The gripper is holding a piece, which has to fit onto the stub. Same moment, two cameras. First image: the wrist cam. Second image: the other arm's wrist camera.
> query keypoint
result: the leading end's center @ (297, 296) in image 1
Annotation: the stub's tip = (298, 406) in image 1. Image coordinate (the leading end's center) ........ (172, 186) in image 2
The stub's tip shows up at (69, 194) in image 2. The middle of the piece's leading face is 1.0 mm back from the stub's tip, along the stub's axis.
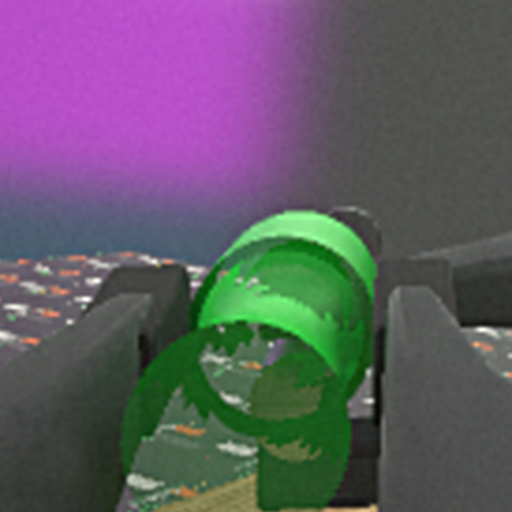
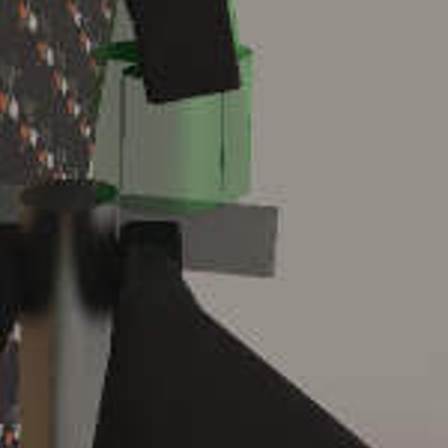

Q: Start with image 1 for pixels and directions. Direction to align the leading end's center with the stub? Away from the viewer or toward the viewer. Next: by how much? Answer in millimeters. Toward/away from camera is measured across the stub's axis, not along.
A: 15 mm away

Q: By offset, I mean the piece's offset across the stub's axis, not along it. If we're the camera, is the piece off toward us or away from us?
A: toward us
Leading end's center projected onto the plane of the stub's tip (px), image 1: (298, 294)
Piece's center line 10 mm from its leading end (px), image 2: (172, 123)

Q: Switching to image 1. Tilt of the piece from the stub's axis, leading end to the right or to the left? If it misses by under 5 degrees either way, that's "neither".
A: neither

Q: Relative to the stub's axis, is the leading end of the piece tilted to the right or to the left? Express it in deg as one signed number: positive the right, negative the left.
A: 0
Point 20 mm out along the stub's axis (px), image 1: (283, 458)
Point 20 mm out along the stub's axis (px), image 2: (69, 65)

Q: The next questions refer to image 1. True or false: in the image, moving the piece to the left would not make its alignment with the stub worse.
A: False

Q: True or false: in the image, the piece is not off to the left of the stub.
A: False
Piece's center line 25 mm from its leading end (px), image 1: (277, 341)
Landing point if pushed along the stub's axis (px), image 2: (171, 192)

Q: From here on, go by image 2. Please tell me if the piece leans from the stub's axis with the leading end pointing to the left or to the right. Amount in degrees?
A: 0 degrees

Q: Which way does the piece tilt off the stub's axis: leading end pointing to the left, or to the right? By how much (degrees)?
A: 0 degrees
